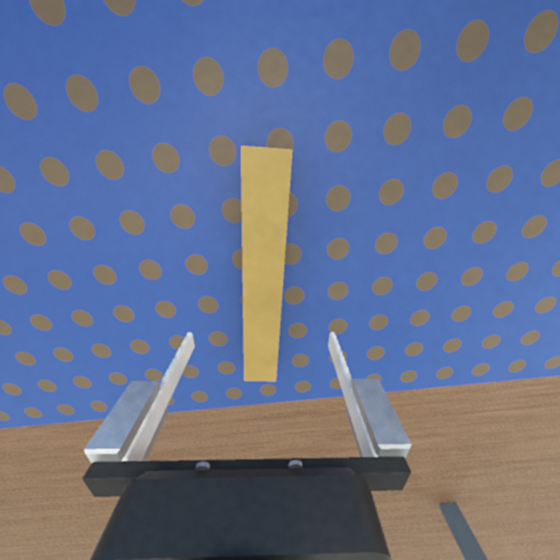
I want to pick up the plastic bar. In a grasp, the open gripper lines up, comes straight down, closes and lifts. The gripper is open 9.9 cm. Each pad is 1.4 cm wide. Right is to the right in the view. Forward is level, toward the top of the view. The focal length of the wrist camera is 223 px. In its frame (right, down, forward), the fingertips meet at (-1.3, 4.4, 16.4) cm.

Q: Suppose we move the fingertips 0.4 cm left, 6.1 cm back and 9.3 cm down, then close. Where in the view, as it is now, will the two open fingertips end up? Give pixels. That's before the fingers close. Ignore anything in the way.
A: (223, 328) and (304, 328)

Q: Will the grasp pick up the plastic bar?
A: Yes
